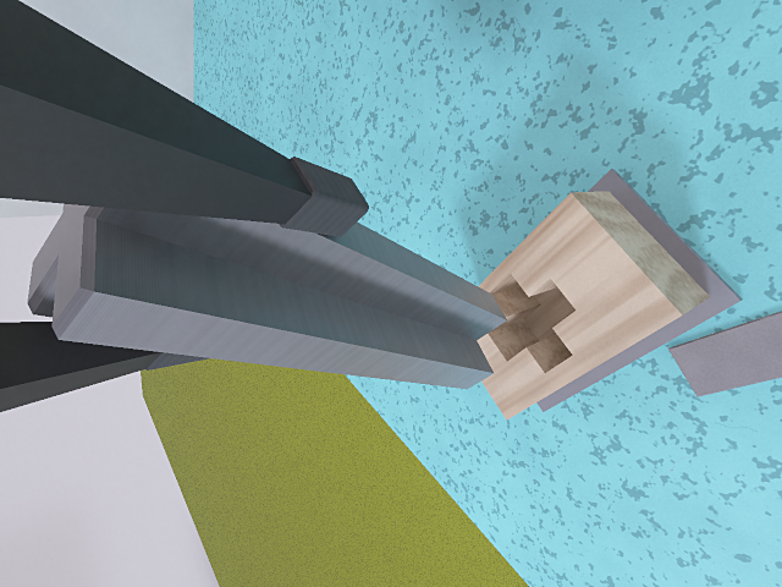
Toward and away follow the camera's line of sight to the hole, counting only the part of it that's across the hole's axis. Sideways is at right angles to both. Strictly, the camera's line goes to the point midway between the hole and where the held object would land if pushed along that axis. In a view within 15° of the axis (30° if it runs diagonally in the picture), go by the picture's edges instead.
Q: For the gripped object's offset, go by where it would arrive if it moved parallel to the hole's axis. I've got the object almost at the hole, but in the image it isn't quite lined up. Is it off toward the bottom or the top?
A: top
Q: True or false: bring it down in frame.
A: True
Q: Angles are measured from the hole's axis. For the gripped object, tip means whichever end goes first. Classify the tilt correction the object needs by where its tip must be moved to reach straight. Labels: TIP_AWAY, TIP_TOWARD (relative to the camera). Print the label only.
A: TIP_TOWARD
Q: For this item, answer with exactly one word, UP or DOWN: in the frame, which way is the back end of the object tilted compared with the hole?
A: UP
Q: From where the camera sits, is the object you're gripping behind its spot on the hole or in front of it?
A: Behind
